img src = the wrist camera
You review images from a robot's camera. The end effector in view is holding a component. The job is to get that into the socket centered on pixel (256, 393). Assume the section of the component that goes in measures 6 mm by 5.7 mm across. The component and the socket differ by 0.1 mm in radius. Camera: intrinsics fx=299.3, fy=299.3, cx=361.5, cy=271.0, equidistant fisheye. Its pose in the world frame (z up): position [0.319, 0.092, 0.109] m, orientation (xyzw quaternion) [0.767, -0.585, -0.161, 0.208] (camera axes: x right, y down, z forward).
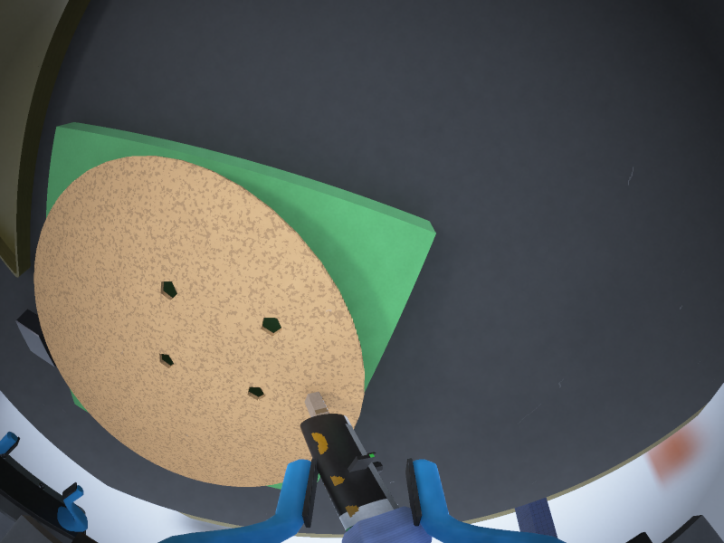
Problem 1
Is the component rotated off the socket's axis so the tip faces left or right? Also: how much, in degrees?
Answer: left, 23°

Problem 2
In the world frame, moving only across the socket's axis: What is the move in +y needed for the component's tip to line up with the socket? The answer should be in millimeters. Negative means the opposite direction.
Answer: 18.5

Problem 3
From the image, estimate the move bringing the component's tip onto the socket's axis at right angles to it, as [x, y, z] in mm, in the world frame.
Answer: [-4.7, 18.5, 1.3]

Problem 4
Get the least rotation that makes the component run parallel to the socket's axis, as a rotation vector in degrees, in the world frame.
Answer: [-22, 3, 5]

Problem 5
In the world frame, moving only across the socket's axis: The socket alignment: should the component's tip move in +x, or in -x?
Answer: -x

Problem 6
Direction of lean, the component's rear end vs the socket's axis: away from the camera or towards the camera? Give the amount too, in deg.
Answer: away, 2°

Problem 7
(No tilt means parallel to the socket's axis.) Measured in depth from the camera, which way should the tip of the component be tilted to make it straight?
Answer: Away from the camera

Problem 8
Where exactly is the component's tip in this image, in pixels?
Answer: (313, 397)

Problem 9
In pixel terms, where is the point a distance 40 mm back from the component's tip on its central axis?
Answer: (367, 508)

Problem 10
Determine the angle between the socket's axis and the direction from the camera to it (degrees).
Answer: 45°

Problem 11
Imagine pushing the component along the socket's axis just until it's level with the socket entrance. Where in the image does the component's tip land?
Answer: (313, 394)

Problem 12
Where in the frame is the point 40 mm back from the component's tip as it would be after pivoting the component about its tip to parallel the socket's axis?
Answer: (304, 511)
